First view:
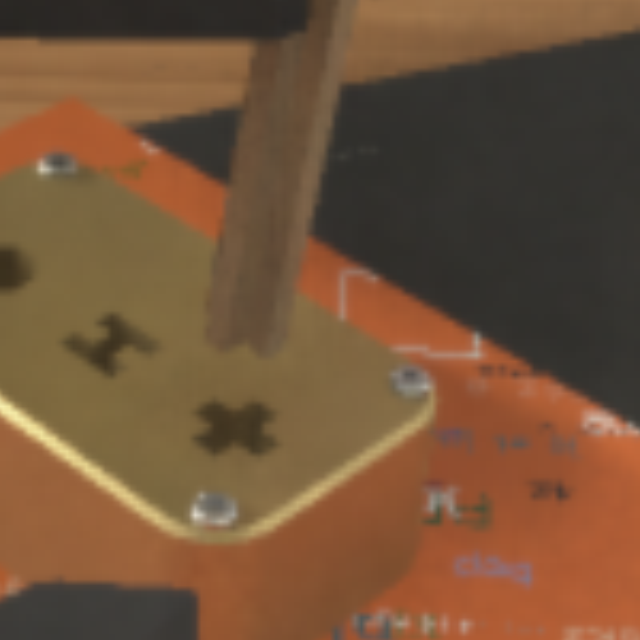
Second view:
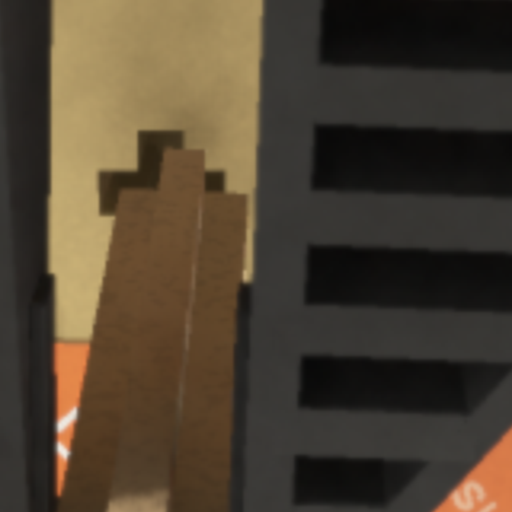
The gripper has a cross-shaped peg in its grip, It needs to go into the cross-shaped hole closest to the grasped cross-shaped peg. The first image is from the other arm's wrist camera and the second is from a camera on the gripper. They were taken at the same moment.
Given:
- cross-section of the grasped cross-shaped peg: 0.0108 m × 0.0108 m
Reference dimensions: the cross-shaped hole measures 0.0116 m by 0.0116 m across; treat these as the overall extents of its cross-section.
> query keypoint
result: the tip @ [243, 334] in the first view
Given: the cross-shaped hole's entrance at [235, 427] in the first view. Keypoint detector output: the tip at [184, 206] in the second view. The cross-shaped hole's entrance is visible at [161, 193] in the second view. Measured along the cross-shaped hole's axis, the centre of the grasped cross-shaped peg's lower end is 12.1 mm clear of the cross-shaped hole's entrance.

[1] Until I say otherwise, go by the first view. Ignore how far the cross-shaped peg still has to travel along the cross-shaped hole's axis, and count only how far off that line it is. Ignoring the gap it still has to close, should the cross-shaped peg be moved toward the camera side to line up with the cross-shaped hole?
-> Yes
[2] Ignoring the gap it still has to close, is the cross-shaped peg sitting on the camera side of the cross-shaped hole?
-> No
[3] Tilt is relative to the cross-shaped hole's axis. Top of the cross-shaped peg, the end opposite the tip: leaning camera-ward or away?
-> Camera-ward
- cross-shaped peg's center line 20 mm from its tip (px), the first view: [267, 211]
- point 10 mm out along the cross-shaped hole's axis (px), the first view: [240, 365]
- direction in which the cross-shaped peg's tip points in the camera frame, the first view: [-0.13, 0.80, 0.58]
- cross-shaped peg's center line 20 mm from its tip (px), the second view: [171, 310]
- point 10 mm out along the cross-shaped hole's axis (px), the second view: [154, 225]
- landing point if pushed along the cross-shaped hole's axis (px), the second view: [191, 168]
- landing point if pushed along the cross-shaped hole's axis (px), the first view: [238, 409]
